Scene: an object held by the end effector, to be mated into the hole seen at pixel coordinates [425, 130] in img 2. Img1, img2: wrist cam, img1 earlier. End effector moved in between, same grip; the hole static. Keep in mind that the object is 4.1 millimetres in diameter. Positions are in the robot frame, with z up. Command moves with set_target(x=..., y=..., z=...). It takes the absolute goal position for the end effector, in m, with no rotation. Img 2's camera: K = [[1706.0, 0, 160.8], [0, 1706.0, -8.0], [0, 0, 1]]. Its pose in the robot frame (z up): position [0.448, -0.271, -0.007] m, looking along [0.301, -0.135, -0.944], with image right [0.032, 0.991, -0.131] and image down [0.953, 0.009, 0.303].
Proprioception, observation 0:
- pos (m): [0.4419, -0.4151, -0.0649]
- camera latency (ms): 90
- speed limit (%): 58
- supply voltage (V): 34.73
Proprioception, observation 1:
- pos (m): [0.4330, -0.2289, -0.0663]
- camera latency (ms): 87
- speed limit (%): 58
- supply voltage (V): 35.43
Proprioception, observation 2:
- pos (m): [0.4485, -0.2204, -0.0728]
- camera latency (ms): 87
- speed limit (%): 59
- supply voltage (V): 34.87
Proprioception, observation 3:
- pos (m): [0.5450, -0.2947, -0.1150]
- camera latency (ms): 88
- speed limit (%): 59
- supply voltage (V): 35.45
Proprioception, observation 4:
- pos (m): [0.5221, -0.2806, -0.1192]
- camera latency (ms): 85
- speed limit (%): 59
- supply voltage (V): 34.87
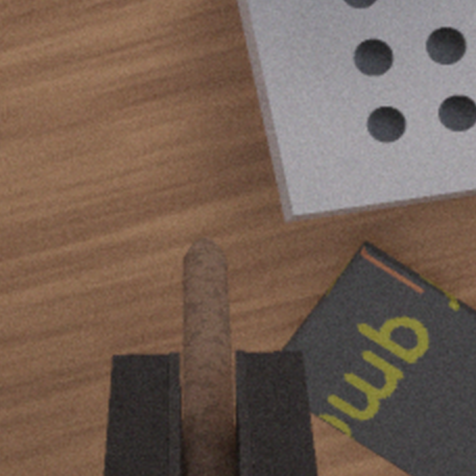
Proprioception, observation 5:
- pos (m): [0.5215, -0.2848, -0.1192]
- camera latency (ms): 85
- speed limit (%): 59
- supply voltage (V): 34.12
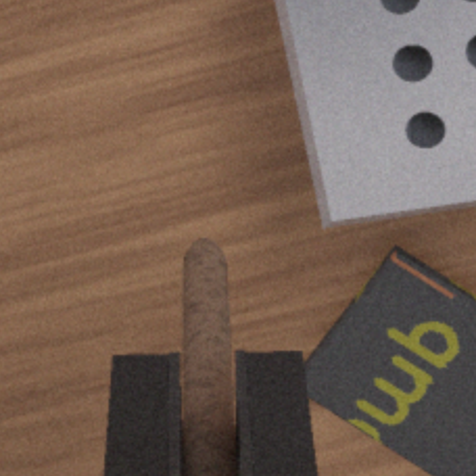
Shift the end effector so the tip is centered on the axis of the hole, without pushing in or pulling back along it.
set_target(x=0.5214, y=-0.2640, z=-0.1192)

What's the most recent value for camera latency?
85 ms

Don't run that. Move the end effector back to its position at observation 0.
set_target(x=0.4419, y=-0.4151, z=-0.0649)

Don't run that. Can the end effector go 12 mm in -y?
set_target(x=0.5215, y=-0.2968, z=-0.1192)
